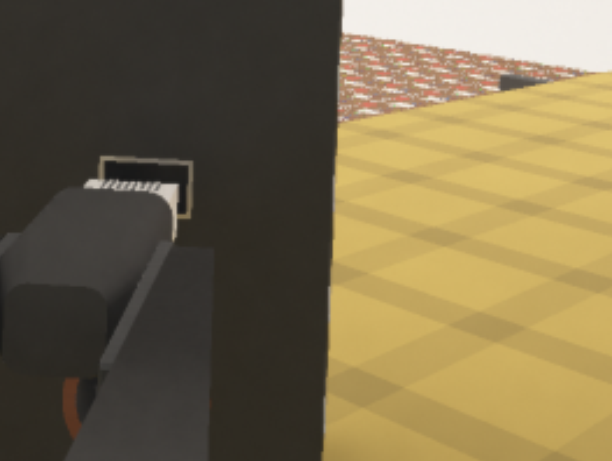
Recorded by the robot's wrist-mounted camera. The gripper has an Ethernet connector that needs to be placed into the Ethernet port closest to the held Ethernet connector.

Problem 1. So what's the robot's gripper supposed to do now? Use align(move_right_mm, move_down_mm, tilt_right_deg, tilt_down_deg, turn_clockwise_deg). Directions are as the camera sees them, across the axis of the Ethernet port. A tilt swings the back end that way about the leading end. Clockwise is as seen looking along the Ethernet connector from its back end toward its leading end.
align(0.0, 0.0, 0, 0, 0)
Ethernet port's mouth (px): (145, 187)
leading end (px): (133, 206)
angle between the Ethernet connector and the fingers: 0°
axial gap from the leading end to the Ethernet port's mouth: 9.5 mm
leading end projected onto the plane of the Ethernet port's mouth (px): (145, 187)
